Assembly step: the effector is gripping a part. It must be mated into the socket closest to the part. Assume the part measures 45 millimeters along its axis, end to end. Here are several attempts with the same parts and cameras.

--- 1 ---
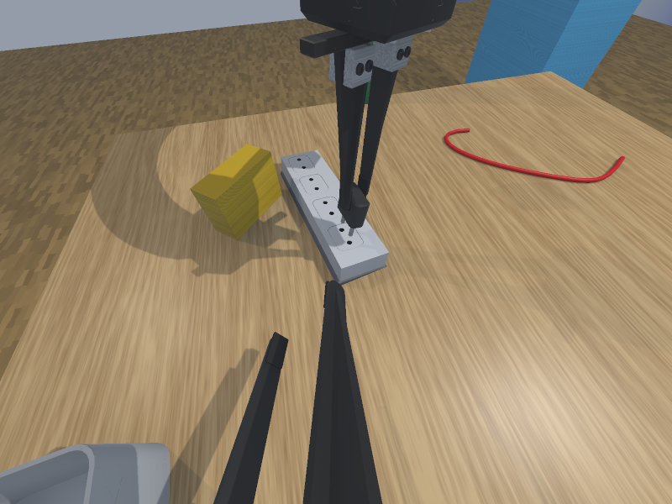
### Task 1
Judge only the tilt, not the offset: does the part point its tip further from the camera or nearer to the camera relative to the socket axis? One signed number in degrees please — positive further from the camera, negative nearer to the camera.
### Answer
-4

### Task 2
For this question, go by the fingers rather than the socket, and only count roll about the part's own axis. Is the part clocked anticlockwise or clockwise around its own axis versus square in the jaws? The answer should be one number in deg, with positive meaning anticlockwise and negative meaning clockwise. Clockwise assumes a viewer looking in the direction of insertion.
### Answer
-26

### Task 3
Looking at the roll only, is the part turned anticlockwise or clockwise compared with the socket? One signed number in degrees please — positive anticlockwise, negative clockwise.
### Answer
-1
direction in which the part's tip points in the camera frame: [-0.17, 0.64, 0.75]
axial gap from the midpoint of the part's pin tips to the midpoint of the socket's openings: 11.2 mm

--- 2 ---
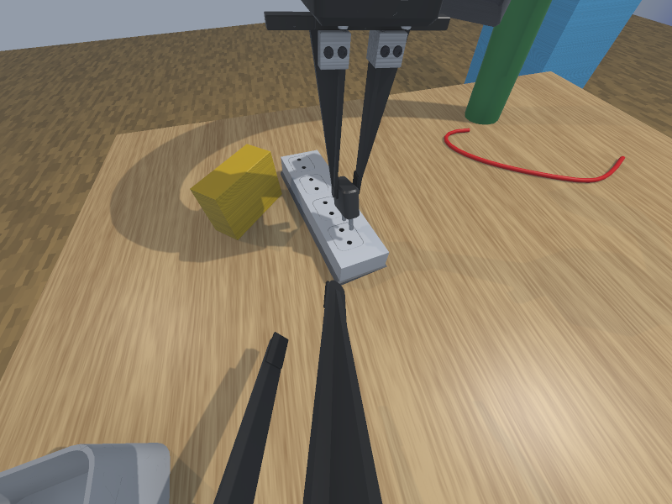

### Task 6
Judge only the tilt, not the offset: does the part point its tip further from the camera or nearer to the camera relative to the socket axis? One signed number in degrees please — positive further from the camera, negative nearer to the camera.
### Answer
-12

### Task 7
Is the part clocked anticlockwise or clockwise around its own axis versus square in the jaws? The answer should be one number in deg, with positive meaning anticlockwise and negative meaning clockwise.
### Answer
5

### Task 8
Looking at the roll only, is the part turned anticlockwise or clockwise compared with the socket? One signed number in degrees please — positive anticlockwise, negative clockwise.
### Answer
-3
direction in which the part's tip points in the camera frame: [0.08, 0.76, 0.64]
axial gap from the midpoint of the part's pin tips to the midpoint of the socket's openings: 14.0 mm

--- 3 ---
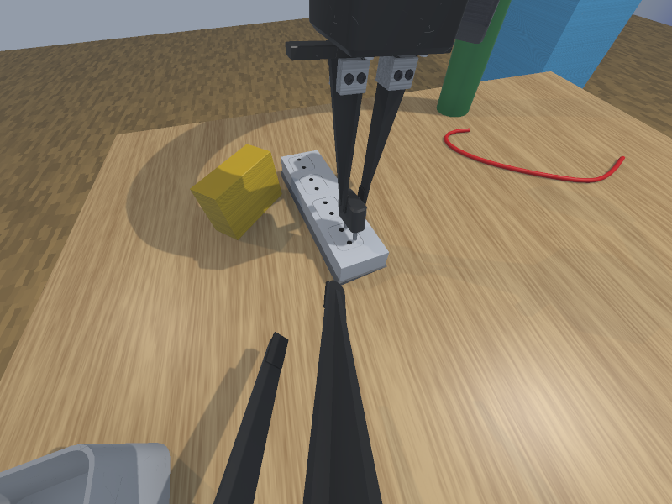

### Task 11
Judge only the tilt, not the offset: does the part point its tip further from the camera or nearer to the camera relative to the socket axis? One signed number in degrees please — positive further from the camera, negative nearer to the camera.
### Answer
-2

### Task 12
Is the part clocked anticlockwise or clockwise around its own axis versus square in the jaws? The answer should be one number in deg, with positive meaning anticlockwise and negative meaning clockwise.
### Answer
1

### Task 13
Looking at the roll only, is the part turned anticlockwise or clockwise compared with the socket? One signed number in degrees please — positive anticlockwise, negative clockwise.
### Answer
1
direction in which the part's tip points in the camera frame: [0.00, 0.65, 0.76]
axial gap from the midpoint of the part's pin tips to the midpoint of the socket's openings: 2.9 mm

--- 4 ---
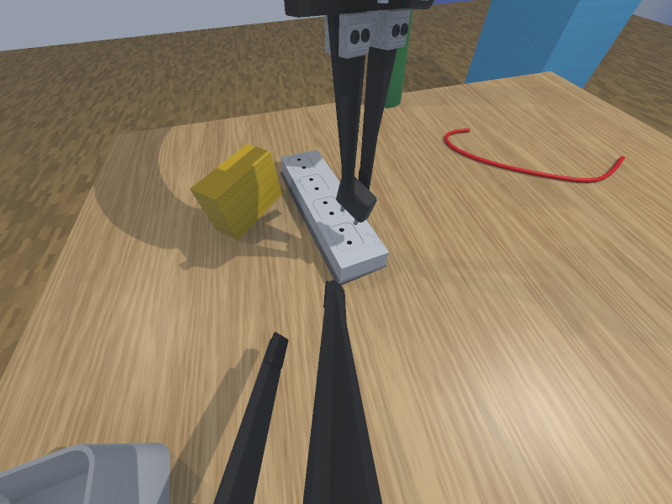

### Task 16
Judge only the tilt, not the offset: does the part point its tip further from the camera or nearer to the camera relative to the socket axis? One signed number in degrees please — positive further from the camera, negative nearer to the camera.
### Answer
14

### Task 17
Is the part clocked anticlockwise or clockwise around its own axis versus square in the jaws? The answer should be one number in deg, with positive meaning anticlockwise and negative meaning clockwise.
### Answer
1

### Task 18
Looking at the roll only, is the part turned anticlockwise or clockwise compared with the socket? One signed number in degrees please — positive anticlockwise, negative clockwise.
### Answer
20
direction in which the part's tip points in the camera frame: [-0.16, 0.39, 0.91]
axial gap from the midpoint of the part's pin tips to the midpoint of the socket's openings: 22.8 mm
